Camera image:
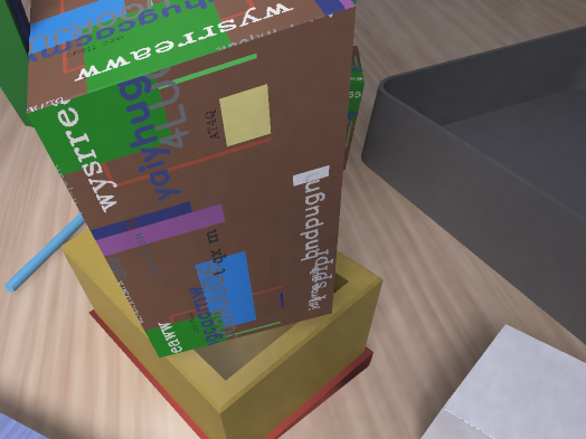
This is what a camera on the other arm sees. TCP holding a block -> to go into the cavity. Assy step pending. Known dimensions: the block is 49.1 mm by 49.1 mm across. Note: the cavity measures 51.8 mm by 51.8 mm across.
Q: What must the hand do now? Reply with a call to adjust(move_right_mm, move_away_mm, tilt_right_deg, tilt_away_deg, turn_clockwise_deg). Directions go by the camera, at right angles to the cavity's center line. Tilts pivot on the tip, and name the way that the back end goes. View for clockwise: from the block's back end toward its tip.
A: adjust(1.9, 4.8, 3, 2, -29)
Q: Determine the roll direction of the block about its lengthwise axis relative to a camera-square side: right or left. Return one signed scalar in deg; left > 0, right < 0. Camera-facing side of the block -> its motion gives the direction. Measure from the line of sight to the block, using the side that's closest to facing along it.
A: -2
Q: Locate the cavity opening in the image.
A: (233, 283)
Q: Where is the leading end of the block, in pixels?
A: (225, 271)
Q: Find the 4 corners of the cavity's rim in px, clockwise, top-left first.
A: (128, 285), (239, 208), (349, 281), (225, 380)
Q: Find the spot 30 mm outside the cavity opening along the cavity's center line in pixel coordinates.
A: (224, 215)
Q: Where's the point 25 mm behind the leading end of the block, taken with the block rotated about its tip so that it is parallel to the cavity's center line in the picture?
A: (216, 208)
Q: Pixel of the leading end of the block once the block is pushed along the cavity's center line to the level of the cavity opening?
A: (229, 295)
